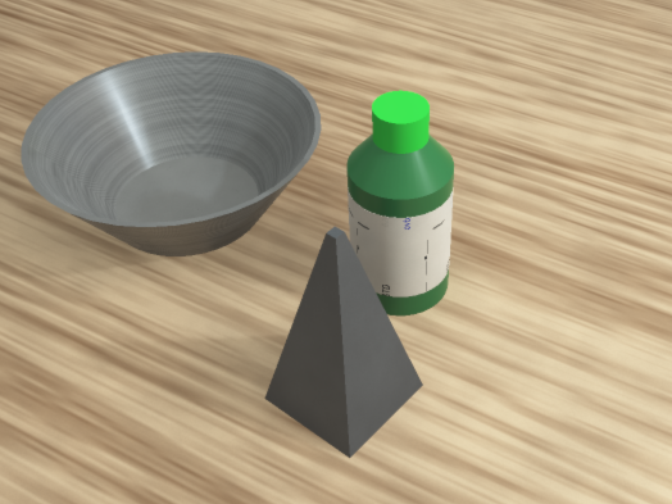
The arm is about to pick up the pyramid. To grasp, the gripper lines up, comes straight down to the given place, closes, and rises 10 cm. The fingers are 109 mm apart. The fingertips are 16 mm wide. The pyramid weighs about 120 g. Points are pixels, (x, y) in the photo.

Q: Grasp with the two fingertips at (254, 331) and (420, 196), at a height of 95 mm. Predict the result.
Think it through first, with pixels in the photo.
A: Way in: clear.
The fingers overlap it by 13 mm from their tips.
Width at the pads: 11 mm
Once gripped, the pads press on it about 15° from head-on.
Weight: about 120 g
Center of mass: (342, 352), 1 mm horizontally from the middle of where it's gripped
The pads can hold that.
Answer: It's held firmly, and lifts cleanly.
